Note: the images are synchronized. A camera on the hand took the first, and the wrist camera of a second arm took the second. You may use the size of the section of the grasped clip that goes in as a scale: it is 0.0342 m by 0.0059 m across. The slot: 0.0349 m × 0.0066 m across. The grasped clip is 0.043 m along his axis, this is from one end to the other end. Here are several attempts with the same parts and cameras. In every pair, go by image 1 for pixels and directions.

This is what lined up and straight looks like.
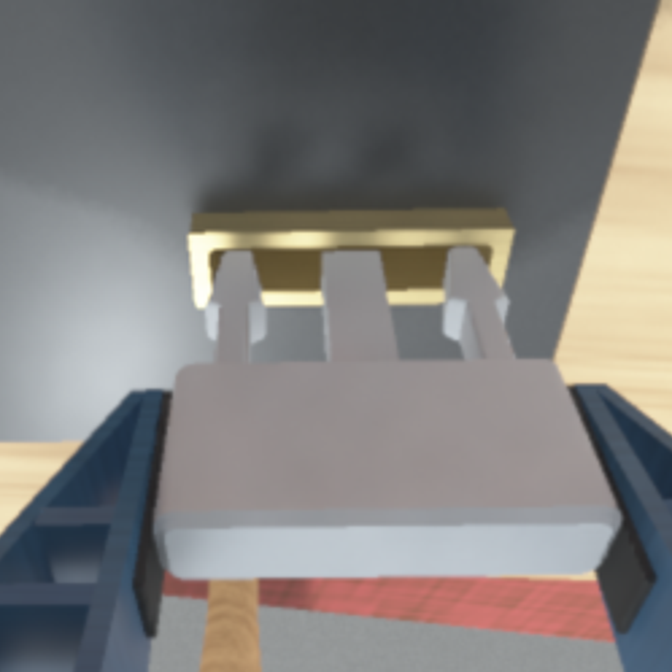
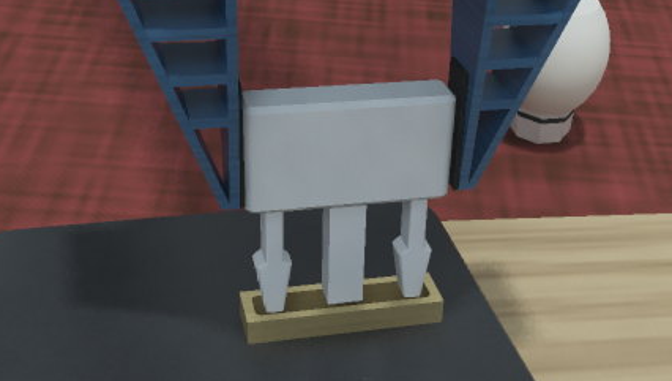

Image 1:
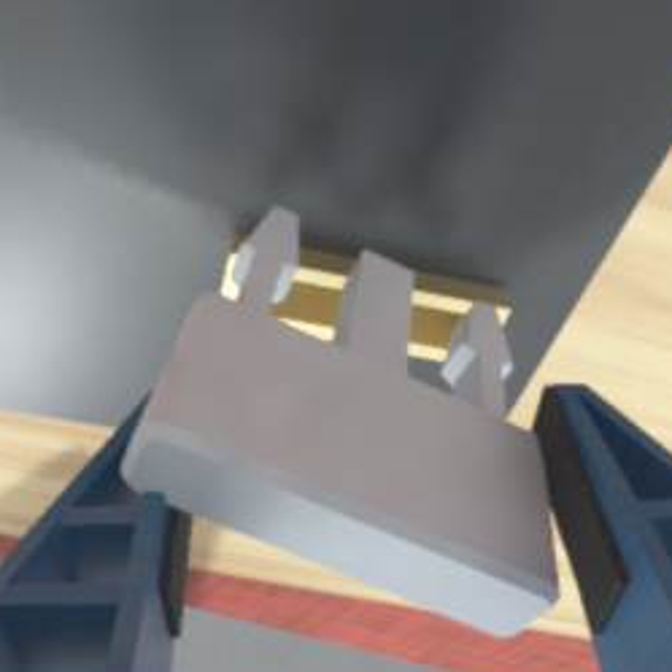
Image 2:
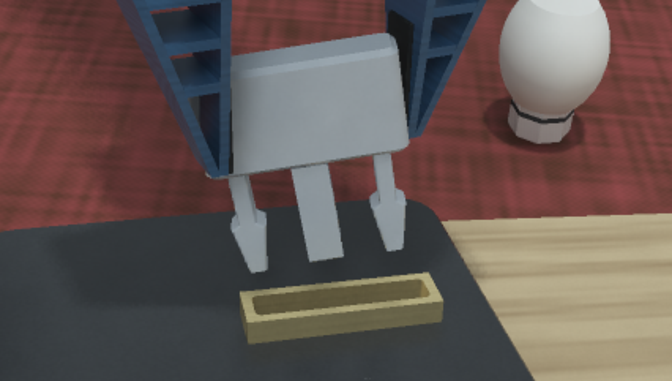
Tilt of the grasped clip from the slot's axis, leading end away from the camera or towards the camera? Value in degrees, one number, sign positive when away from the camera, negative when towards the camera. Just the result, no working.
+4

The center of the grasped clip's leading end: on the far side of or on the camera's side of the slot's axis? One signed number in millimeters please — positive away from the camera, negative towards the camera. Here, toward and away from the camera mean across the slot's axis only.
-9
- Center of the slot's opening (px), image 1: (363, 314)

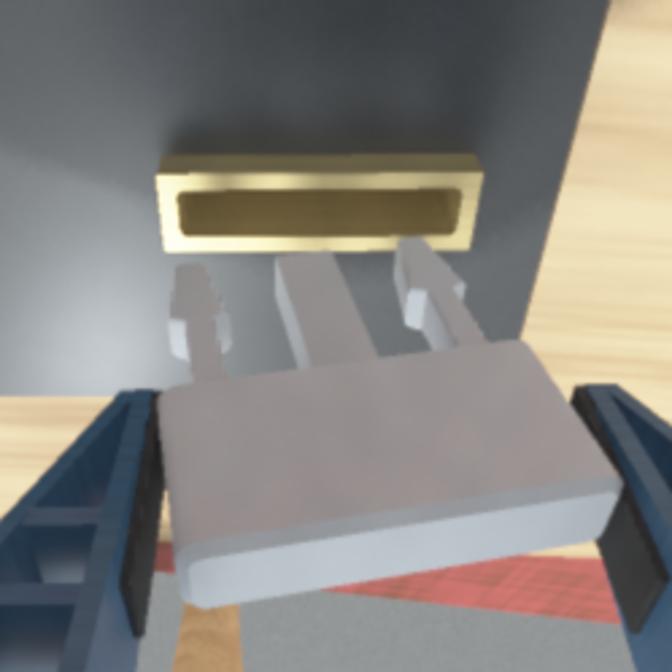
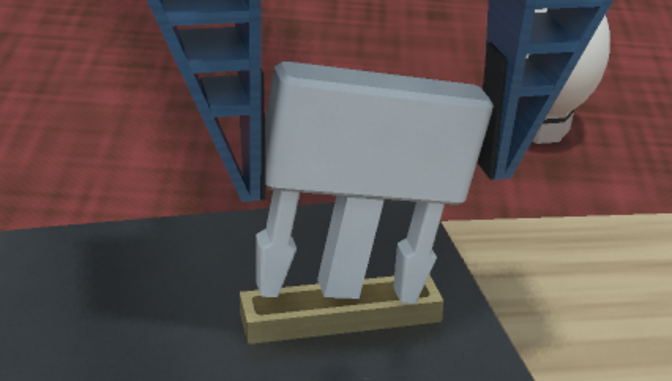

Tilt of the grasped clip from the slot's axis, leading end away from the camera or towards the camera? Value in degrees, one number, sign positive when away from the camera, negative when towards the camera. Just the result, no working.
-1

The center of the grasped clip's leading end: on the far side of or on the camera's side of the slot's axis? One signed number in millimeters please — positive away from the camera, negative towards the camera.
+5
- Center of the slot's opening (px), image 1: (318, 213)

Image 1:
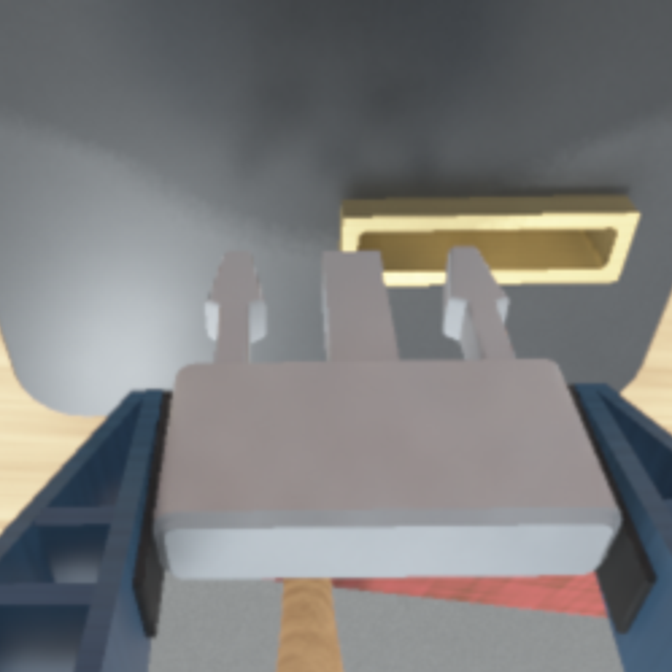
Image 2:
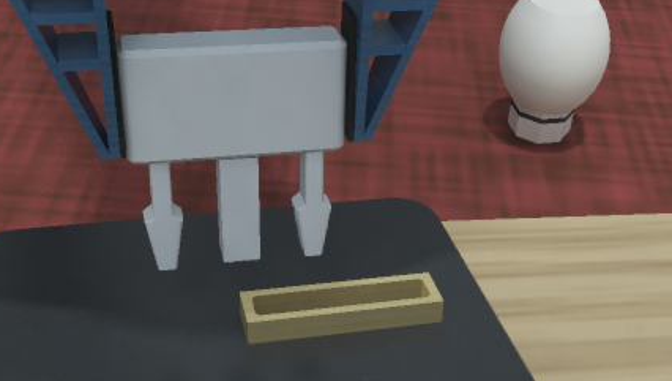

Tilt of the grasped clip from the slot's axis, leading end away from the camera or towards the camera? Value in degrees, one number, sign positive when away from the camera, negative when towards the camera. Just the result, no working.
0

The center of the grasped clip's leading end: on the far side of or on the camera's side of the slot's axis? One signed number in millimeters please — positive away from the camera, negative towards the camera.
-9
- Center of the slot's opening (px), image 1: (484, 250)
